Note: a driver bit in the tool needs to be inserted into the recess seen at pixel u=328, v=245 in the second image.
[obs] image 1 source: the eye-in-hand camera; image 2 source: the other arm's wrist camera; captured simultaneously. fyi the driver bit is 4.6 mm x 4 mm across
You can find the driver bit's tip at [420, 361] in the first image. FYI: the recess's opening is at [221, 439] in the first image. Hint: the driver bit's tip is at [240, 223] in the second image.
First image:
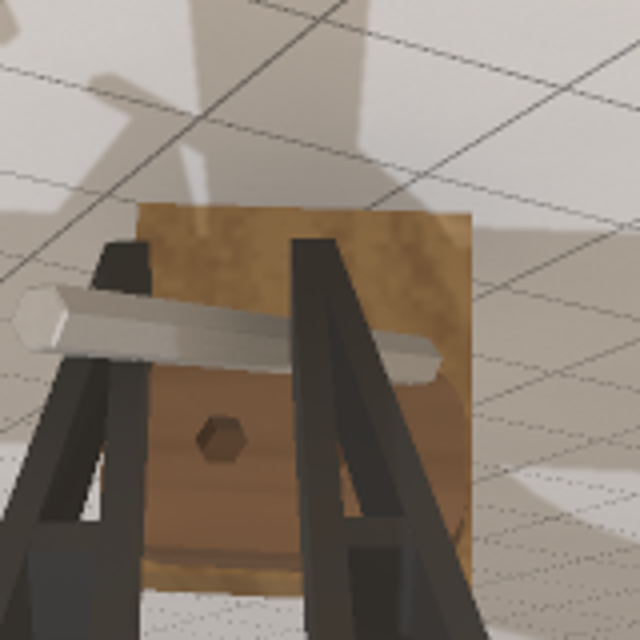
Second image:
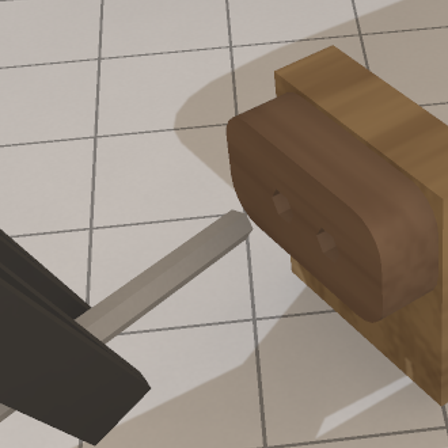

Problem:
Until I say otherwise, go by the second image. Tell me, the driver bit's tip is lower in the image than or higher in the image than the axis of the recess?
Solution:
Higher
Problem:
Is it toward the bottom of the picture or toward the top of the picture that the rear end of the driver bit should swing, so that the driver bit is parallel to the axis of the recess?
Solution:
Up
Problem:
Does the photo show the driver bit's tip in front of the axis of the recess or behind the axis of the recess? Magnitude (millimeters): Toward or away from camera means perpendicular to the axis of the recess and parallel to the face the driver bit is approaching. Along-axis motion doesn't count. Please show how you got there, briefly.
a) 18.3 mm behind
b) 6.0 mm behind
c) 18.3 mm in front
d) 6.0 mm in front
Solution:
The second image: tip at [240, 223], recess at [328, 245]
The first image: tip at [420, 361], recess at [221, 439]
Let g be the gap along the axis, d the offset away from the second image's camera, and s the offset downward in the second image
s ≈ -7.9 mm
In the second image it looks 9.3 mm out along the axis: 0.91 g + 0.42 d + 0.01 s = 9.3
In the first image it looks 19.9 mm across the axis (right is positive): 0.95 d - 0.32 s = 19.9
Solving: g = 1.9 mm, d = 18.3 mm
Answer: a
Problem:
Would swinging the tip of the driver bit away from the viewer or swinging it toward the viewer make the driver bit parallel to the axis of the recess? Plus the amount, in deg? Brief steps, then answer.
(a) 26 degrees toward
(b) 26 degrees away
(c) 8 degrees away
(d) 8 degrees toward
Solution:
If it were straight, the driver bit would be seen about 68° from end-on
It's seen about 42° from end-on
Its rear end leans 68 - 42 = 26° toward the viewer, so its tip points away from the viewer
Answer: a
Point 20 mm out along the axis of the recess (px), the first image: [197, 379]
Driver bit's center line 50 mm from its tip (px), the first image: [135, 328]
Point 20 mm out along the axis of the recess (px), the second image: [194, 315]
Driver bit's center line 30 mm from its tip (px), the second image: [104, 321]
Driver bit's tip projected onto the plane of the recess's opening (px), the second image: [251, 218]
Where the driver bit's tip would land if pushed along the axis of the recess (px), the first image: [420, 367]
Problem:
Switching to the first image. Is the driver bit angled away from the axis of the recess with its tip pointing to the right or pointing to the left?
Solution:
Right
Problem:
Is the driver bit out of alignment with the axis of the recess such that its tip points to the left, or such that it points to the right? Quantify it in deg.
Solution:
Right, 26 degrees
